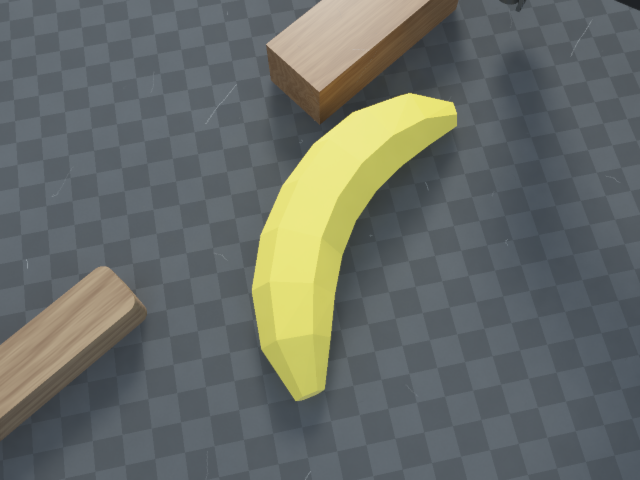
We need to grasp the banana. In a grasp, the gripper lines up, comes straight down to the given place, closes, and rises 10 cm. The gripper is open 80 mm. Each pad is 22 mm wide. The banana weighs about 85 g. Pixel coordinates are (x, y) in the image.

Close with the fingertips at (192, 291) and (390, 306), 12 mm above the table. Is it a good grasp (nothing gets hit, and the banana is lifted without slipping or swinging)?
Yes
